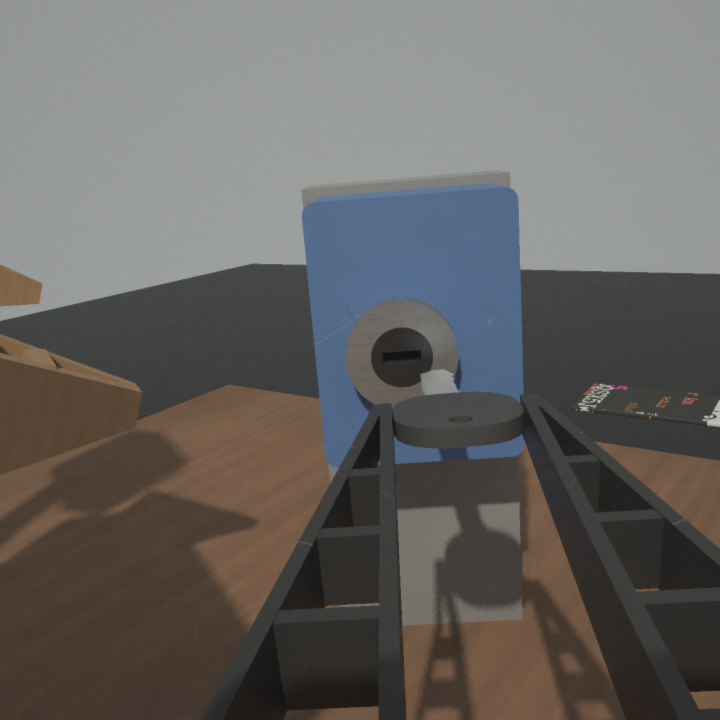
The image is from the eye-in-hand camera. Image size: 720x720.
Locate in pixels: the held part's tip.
(438, 375)
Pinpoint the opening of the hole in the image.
(401, 357)
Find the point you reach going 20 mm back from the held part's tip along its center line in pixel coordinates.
(448, 398)
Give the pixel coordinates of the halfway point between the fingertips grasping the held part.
(456, 416)
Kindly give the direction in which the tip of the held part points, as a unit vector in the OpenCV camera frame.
[0.01, -0.20, 0.98]
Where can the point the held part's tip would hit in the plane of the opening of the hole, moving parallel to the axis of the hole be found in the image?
(436, 365)
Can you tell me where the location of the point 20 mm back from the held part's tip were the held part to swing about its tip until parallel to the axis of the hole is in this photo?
(445, 404)
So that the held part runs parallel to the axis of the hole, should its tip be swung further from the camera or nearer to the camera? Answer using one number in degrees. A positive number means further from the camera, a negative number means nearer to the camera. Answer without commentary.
-3
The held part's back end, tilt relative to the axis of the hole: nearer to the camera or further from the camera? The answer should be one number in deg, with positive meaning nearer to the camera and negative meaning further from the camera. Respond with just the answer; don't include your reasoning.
+3
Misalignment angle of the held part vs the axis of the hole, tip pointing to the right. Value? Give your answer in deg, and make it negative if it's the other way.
-2
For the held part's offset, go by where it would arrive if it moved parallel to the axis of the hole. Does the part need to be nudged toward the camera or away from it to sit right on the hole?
Toward it
